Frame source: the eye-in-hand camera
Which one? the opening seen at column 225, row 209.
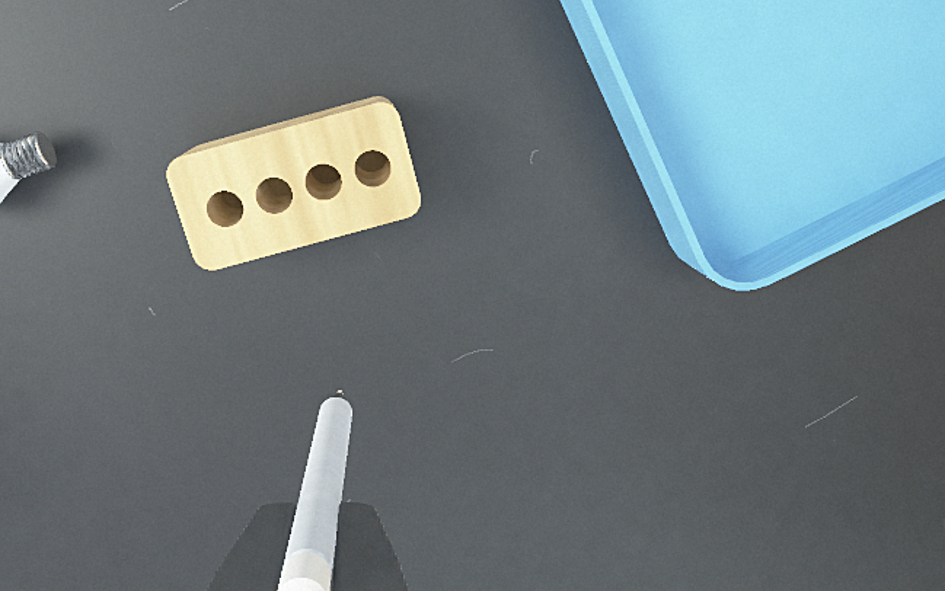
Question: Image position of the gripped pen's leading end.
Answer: [339, 391]

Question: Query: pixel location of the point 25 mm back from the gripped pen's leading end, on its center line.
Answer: [332, 429]

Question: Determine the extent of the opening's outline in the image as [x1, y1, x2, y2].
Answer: [206, 190, 243, 227]

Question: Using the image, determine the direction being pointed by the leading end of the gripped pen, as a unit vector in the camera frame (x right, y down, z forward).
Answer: [0.00, -0.17, 0.98]

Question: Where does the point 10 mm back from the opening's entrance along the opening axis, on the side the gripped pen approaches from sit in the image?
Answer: [219, 215]

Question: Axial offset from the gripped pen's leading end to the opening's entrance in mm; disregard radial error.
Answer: Hard to tell when looking along the axis: probably 17 to 43 mm. A side view would settle it.

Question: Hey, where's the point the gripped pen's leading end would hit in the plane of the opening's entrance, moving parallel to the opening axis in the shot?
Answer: [342, 340]

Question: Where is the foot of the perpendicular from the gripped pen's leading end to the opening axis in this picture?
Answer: [200, 238]

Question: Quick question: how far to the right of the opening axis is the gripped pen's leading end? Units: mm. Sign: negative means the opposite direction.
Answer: 44

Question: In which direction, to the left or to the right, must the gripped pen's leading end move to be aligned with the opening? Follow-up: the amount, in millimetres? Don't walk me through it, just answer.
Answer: 44 mm left

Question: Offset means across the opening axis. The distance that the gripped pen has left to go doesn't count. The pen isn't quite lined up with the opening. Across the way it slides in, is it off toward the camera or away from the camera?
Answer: away

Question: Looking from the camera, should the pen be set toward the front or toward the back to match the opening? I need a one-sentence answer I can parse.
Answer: It should be set toward the front.

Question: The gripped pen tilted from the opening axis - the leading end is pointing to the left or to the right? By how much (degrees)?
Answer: 3° right

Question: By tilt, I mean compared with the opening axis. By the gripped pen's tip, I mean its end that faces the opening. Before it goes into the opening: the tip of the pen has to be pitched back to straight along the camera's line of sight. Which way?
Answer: Toward the lens

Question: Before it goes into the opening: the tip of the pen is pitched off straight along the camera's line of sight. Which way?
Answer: Away from the lens
